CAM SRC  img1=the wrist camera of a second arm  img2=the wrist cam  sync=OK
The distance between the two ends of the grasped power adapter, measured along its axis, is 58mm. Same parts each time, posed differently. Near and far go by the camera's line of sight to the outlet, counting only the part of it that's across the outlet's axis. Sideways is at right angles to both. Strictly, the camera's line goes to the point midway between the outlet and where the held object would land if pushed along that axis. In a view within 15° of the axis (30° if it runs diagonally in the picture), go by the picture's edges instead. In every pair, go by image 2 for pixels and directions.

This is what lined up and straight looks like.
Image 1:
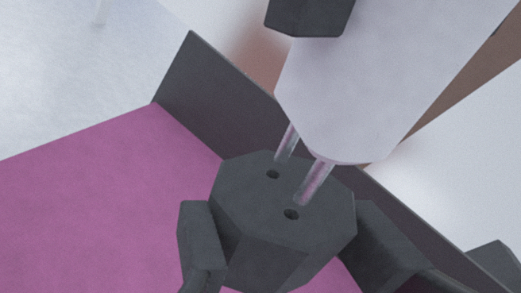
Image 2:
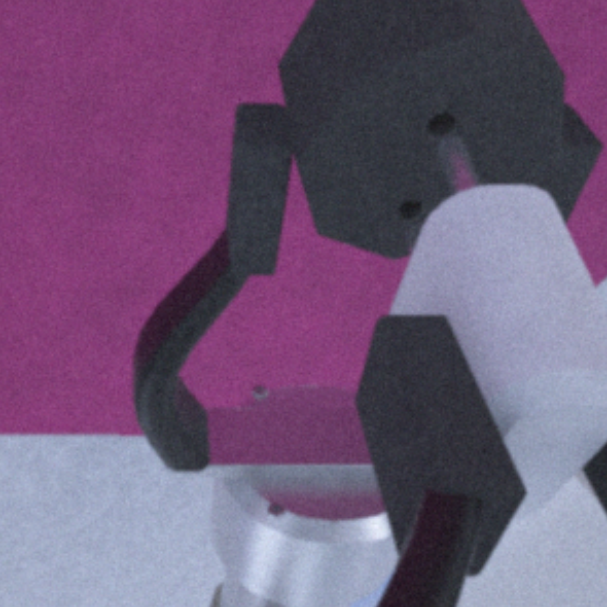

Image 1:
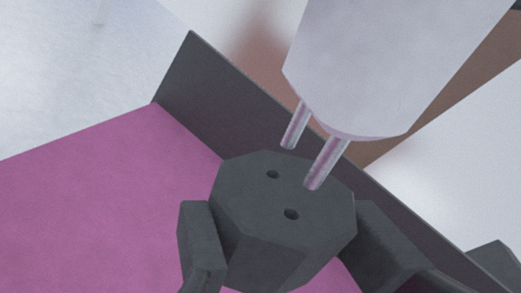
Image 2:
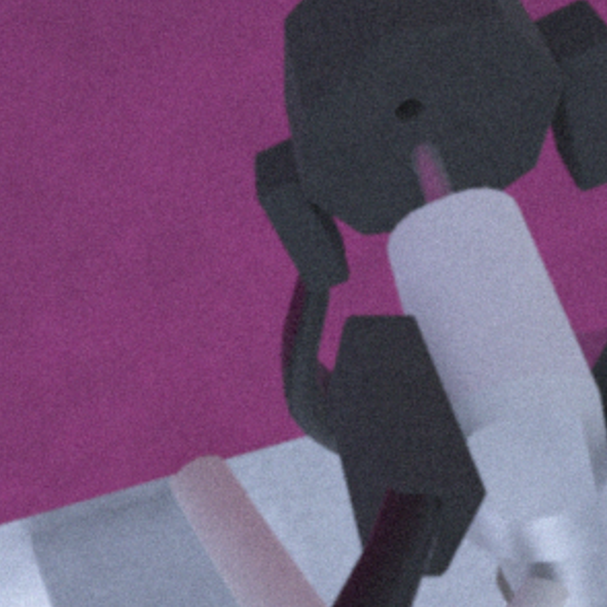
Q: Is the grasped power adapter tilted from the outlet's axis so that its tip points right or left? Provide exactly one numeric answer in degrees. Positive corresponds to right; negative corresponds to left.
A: 0

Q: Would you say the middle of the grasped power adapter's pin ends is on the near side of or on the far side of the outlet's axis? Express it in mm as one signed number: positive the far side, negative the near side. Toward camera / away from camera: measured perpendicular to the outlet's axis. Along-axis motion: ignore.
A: 0

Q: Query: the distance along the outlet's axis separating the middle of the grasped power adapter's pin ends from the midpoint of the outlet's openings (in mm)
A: 12 mm

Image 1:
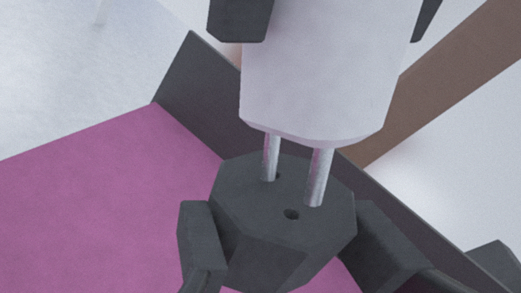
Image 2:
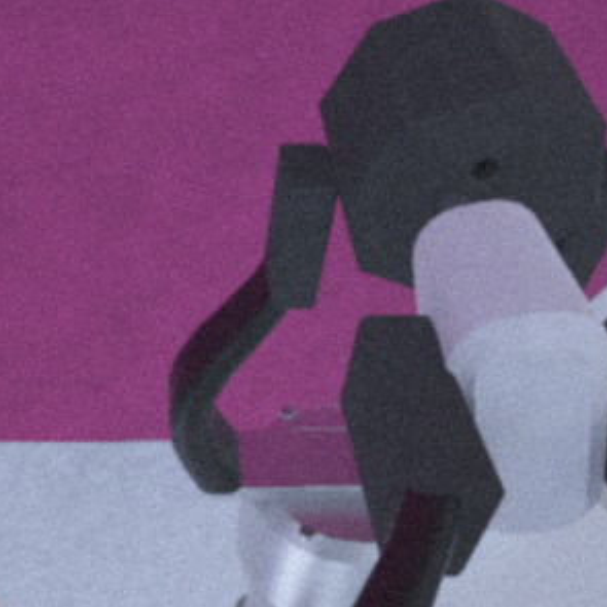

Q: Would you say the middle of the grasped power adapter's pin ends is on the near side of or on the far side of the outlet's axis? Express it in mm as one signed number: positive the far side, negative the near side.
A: 3

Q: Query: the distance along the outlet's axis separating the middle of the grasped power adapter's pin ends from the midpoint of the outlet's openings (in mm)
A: 5 mm

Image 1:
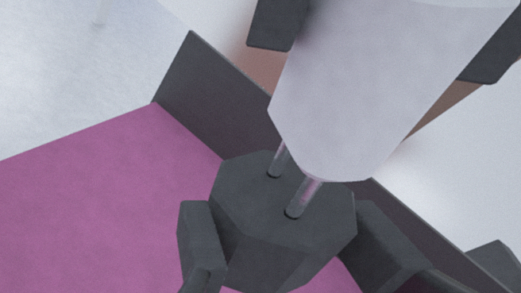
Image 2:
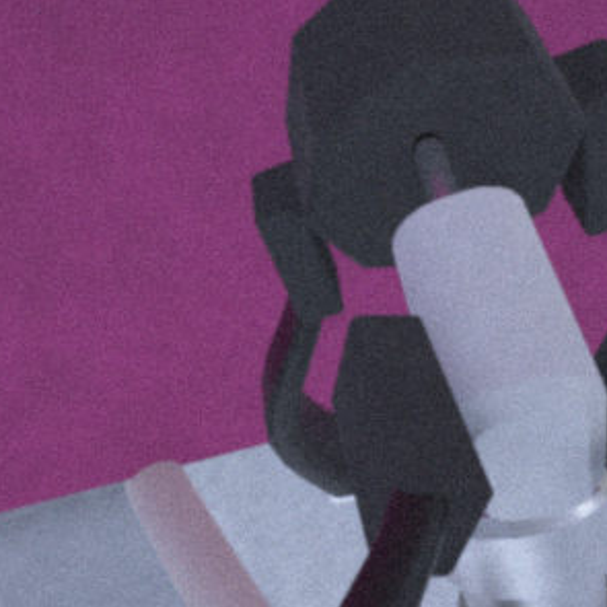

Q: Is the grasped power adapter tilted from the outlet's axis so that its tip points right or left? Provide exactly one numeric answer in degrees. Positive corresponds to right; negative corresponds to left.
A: 0

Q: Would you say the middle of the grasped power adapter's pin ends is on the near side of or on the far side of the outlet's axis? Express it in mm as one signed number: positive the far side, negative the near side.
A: 0

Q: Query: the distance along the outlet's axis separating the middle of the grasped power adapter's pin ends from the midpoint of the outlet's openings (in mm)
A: 0 mm

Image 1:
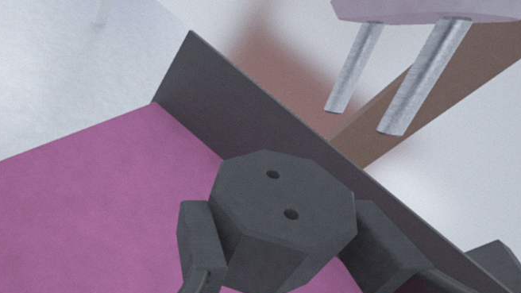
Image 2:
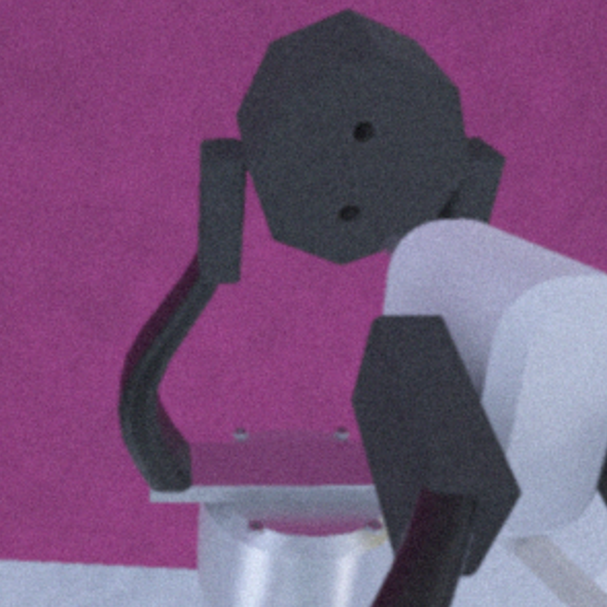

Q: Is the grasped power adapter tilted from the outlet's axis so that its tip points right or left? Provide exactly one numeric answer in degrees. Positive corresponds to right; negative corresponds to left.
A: -13

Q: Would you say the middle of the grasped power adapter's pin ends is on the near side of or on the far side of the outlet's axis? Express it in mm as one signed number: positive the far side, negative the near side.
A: 9

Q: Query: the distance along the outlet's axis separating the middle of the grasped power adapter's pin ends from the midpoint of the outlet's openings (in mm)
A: 32 mm

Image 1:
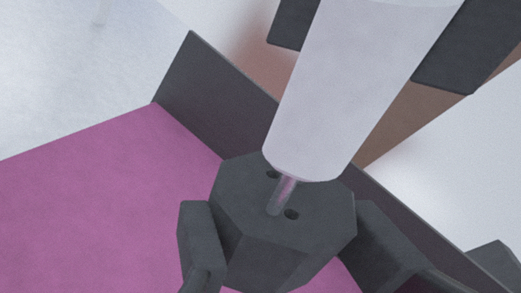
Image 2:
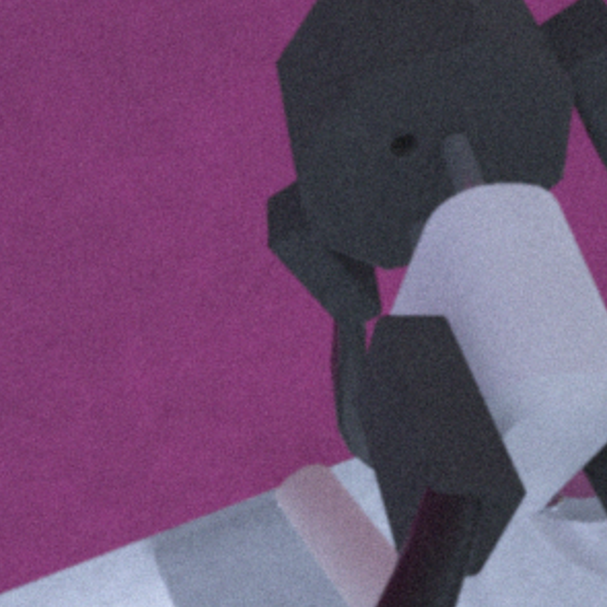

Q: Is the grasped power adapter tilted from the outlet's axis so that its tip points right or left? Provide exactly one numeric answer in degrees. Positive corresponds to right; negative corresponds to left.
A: 1

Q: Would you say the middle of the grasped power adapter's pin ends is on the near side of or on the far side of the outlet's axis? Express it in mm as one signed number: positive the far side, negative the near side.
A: 2

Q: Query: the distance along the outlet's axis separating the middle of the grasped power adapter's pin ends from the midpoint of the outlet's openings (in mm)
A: 0 mm
